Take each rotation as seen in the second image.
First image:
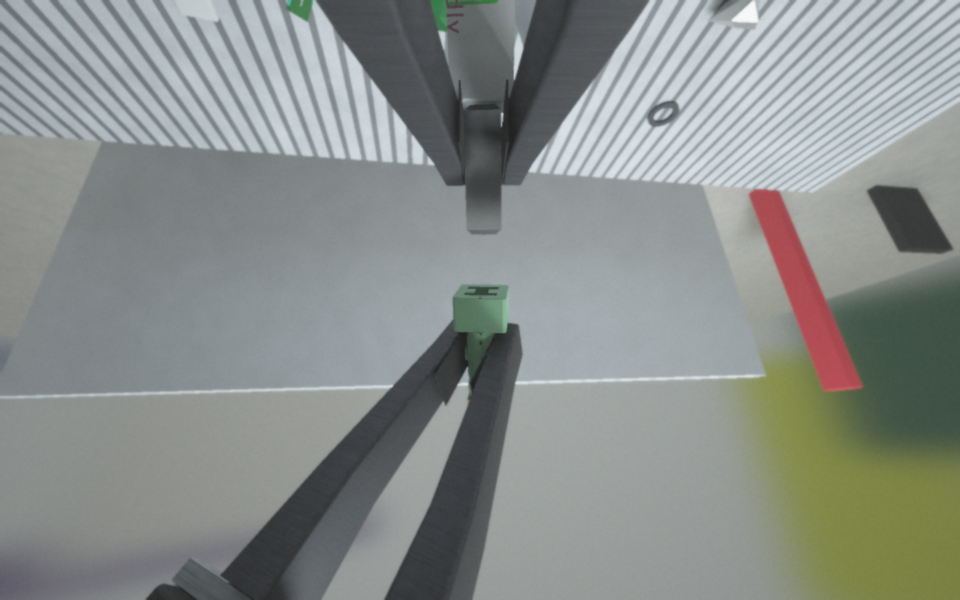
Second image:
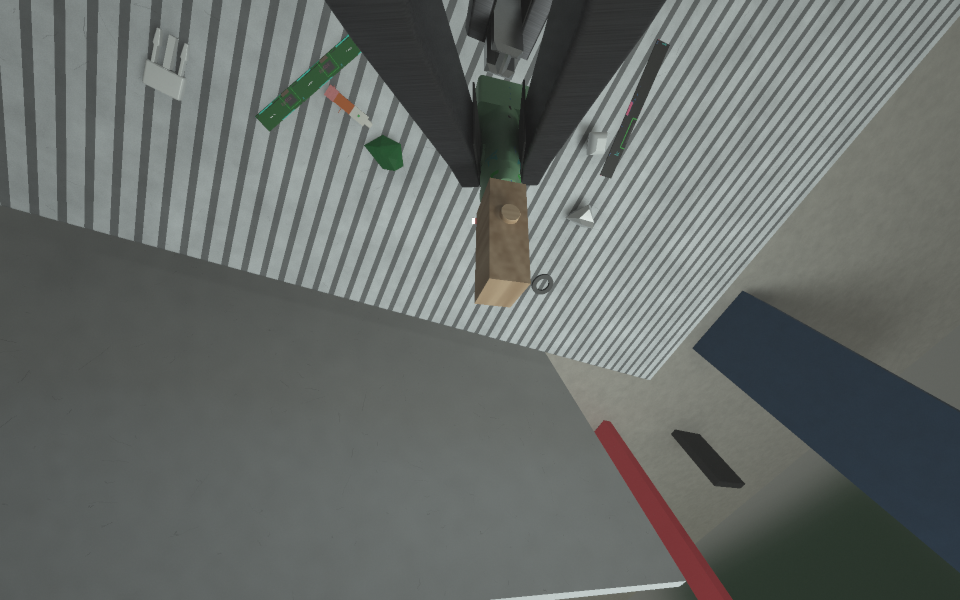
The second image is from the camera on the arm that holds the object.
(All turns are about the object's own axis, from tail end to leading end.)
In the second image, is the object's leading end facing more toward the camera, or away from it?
Away

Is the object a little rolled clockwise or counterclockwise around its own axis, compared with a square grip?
Clockwise
